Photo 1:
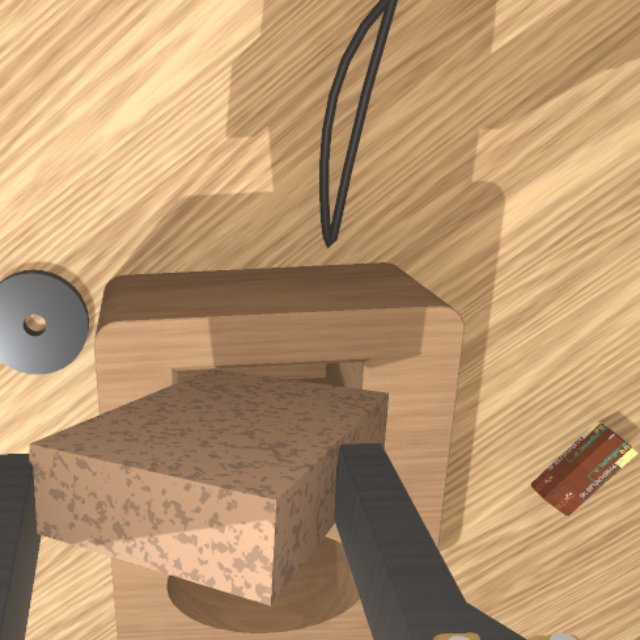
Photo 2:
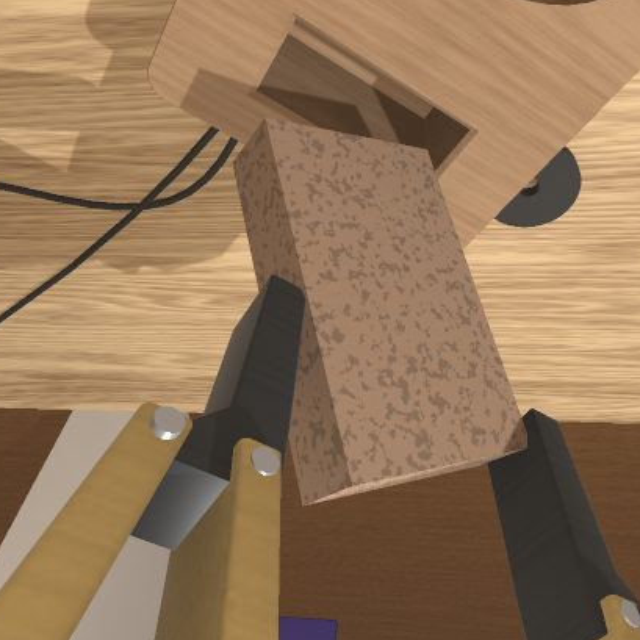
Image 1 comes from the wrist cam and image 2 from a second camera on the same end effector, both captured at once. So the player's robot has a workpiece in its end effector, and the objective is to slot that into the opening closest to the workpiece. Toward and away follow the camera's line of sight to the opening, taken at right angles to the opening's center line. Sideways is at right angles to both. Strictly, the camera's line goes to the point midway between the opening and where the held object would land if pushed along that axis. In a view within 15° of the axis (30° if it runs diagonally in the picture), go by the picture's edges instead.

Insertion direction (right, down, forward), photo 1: [0.00, -0.36, 0.93]
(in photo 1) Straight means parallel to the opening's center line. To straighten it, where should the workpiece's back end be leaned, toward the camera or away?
It should be leaned away from the camera.
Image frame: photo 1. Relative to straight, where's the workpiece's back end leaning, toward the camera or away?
It's leaning toward the camera.
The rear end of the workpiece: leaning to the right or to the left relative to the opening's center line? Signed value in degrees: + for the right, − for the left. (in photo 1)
-23.8
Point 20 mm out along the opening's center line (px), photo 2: [356, 147]
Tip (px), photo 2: [334, 155]
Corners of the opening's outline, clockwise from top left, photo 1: [177, 372], [365, 364], [360, 435], [179, 444]
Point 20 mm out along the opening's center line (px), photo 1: [282, 434]
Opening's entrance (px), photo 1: [270, 404]
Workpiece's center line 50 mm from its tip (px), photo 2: [382, 322]
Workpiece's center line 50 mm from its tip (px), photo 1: [221, 461]
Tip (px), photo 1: [292, 412]
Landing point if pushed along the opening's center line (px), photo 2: [342, 123]
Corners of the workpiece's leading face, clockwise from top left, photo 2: [265, 117], [427, 149], [388, 185], [232, 162]
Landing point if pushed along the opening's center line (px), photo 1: [281, 386]
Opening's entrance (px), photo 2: [363, 112]
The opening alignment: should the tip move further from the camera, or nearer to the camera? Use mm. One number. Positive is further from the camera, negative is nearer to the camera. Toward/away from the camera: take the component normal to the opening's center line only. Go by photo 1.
4.8
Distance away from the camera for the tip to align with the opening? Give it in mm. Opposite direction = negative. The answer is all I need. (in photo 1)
4.8
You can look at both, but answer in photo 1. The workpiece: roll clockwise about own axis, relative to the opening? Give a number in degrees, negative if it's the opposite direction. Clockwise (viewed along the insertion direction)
1.0
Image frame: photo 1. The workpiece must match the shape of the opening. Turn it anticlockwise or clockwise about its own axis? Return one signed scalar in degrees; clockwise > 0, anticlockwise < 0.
-1.0
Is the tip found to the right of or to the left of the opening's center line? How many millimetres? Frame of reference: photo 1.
Right, 5.3 mm
